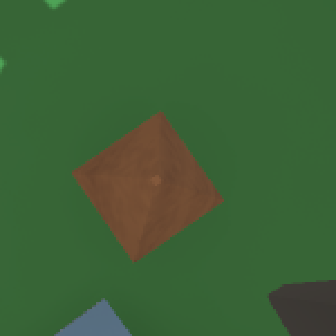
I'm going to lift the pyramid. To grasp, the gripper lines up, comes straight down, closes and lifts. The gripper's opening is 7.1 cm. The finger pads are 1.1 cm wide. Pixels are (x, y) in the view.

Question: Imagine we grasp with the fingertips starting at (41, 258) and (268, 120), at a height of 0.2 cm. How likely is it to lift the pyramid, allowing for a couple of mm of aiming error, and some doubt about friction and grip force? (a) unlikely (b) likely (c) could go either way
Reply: c
